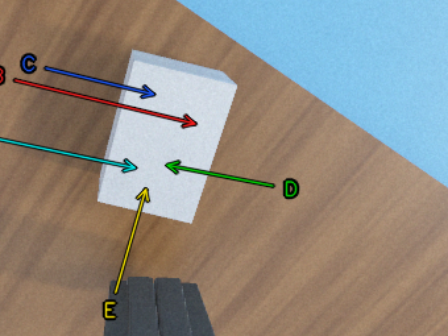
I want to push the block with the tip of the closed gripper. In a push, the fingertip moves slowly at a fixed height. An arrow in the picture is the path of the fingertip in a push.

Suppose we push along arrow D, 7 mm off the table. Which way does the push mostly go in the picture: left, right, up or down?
left

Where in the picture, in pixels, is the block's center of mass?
(161, 134)

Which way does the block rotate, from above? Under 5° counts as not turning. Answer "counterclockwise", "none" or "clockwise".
clockwise
